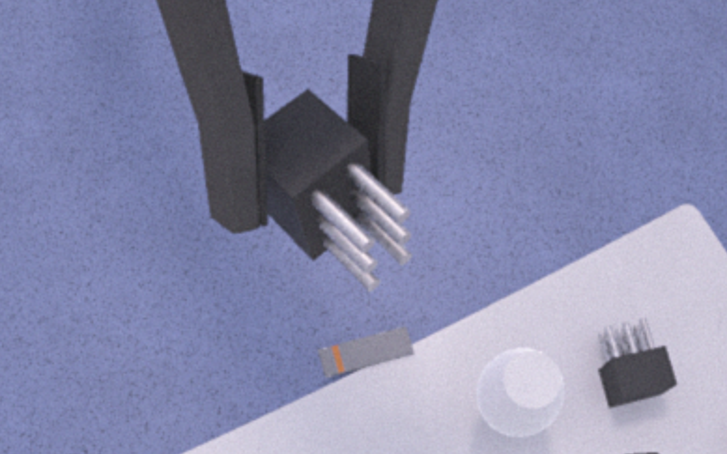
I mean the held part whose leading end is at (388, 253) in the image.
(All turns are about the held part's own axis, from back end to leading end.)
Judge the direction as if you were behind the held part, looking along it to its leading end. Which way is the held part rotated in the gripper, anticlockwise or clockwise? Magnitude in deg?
26.6 deg clockwise
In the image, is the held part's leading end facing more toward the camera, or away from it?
Toward
